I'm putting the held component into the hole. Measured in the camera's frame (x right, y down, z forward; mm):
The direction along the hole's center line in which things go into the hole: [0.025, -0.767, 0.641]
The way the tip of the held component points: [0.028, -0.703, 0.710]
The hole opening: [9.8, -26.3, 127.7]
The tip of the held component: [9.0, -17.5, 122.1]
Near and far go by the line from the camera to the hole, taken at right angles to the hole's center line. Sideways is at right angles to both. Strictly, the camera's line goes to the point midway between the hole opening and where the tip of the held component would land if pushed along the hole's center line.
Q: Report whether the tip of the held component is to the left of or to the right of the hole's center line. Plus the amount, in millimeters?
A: 1 mm left

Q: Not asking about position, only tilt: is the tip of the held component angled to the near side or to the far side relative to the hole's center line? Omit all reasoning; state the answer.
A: far side

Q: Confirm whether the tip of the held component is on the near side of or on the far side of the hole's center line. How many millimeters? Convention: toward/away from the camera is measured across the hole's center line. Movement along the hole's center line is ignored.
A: 1 mm to the far side
